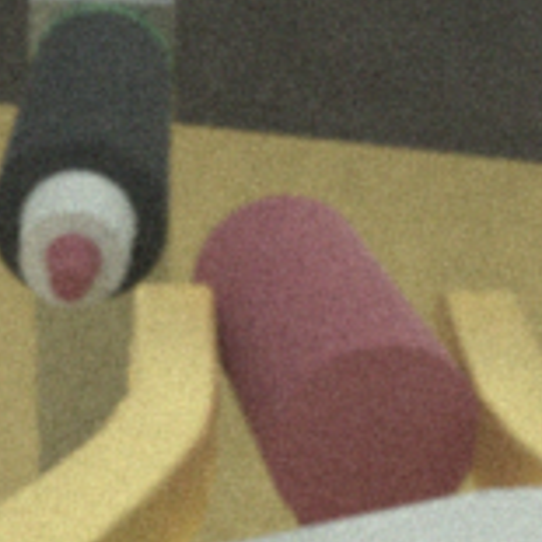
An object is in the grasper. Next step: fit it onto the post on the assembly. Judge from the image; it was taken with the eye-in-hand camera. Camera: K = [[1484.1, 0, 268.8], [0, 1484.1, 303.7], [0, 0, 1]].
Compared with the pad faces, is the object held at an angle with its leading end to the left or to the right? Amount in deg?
Left, 10 deg

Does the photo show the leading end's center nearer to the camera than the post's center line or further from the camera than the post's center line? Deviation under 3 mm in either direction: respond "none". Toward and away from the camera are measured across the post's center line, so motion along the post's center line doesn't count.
Nearer

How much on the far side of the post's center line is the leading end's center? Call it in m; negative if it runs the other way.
-0.005

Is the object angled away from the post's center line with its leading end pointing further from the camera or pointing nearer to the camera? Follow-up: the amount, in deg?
Further, 1 deg

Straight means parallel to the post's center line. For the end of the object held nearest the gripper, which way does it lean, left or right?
right

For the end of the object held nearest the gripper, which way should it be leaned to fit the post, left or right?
left

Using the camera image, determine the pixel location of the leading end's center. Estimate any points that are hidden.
x=278, y=276

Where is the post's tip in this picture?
x=69, y=286

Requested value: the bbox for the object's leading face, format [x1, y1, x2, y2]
[191, 193, 363, 356]

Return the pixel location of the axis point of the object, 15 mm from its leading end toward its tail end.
x=324, y=354

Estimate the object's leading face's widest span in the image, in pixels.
177 px

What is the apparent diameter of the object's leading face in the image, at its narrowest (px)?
157 px

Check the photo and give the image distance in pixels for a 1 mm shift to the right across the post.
11.0

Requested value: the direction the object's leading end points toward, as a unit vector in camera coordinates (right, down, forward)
[-0.23, -0.41, 0.88]

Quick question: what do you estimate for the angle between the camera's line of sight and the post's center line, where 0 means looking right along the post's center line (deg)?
25 deg

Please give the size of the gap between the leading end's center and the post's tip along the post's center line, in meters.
0.009 m

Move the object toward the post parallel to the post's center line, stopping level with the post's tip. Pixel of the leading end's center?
x=272, y=233

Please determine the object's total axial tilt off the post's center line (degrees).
10 deg
